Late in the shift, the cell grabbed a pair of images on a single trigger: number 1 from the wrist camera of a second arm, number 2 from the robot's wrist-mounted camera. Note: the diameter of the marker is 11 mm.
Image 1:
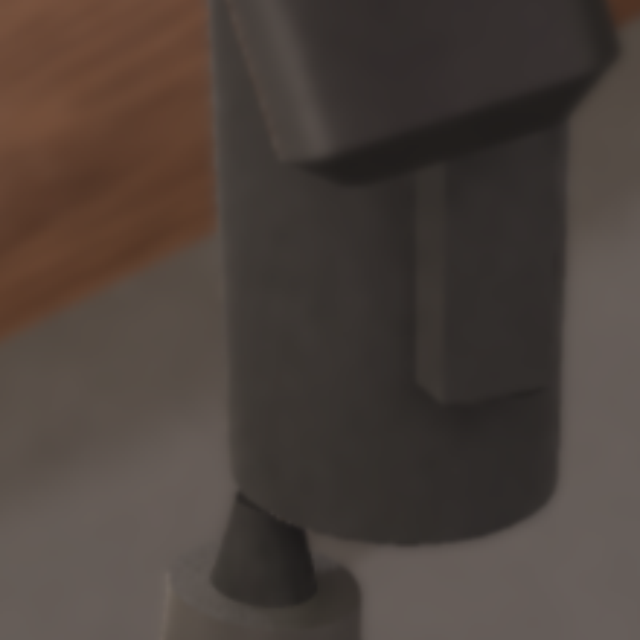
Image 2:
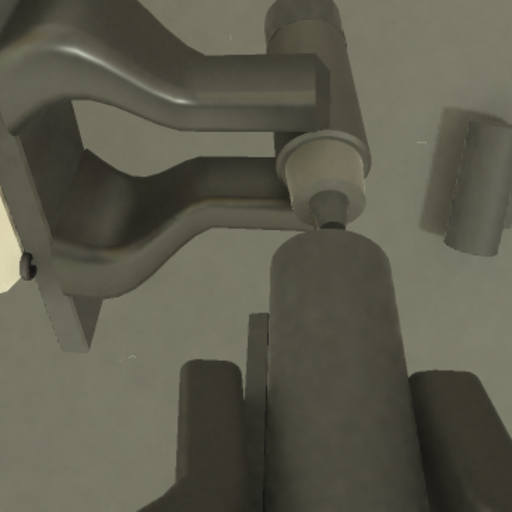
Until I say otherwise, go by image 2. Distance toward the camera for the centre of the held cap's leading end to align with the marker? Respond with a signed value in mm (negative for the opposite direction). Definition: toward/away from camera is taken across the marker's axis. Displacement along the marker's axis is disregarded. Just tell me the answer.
+6
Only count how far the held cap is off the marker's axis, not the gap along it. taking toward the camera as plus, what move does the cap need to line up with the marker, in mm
+6 mm
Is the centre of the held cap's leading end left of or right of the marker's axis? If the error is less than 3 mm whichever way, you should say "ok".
ok
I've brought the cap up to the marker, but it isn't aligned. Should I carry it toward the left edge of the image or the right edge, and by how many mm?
The right edge, 1 mm
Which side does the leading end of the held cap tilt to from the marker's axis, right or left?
Right
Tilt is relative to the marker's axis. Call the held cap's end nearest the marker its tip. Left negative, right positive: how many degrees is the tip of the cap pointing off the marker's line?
3°
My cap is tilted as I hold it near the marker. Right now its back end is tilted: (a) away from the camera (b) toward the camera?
b
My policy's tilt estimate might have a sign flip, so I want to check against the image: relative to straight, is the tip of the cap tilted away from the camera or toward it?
The tip is tilted away from the camera.
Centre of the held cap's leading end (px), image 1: (387, 467)
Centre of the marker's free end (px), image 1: (267, 497)
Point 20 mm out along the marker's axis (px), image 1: (284, 119)
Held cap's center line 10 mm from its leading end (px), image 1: (386, 285)
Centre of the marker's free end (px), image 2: (332, 229)
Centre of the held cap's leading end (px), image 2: (329, 269)
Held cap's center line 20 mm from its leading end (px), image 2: (337, 397)
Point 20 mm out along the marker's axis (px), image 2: (352, 362)
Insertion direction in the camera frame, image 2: [0.12, -0.64, 0.76]
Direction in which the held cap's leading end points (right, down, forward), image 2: [0.19, -0.58, 0.79]
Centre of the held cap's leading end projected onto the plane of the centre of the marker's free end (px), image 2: (327, 258)
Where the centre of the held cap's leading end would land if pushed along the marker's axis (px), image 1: (385, 503)
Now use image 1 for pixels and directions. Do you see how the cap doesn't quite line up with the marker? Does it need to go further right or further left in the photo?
It needs to go further left.
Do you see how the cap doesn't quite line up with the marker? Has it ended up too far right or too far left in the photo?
It's ended up too far right.
